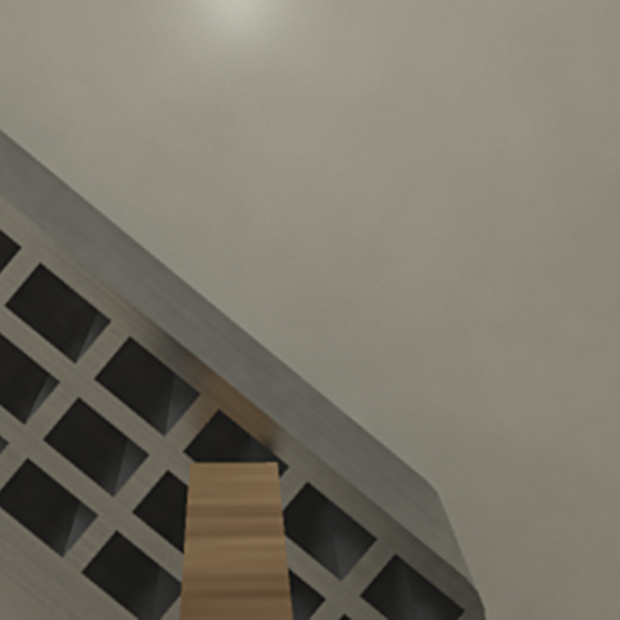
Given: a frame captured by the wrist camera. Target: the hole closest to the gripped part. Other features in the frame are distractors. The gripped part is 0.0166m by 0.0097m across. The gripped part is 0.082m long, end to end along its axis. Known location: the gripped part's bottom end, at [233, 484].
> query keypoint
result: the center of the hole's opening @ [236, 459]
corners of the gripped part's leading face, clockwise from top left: [194, 464], [272, 464], [272, 503], [194, 504]
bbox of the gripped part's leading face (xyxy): [194, 464, 272, 504]
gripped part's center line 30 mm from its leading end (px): [235, 612]
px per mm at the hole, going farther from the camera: 5.0
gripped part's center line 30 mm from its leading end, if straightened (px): [233, 599]
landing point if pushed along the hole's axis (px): [233, 475]
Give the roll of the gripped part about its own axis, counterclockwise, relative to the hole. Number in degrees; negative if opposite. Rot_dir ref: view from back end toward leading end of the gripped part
40
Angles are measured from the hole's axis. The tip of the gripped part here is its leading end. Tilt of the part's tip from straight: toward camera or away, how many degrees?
Toward, 4°
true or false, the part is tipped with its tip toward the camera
true
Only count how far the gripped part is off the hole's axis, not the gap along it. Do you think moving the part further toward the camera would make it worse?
No
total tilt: 4°
